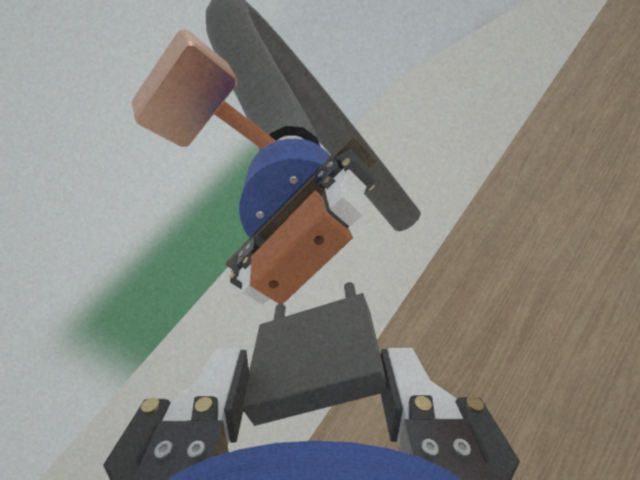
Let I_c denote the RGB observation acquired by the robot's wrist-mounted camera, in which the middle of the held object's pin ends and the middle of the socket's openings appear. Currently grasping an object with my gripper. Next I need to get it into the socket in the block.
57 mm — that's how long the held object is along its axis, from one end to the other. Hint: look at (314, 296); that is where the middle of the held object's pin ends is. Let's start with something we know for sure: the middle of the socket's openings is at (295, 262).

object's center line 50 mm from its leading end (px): (314, 381)
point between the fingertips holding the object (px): (314, 364)
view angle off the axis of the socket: 33°
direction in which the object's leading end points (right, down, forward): [-0.01, -0.44, 0.90]
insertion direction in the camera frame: [-0.14, -0.48, 0.87]
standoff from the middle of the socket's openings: 20 mm
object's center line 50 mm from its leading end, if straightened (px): (332, 385)
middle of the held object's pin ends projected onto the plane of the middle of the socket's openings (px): (309, 273)

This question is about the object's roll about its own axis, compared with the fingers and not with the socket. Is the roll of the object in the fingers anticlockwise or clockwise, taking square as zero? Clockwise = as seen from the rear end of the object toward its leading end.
anticlockwise

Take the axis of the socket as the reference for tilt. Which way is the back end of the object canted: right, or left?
It's canted left.

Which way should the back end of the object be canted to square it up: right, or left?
It should be canted right.

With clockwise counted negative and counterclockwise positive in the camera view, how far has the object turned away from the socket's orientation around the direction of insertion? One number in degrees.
-26°

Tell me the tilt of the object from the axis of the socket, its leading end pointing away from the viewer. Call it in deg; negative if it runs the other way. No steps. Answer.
4

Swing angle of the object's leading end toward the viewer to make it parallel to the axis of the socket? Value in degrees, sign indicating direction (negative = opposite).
4

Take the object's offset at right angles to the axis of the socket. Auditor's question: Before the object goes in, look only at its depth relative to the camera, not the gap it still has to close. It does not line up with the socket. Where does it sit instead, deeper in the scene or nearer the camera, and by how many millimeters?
Deeper in the scene, 8 mm

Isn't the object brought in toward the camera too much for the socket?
No
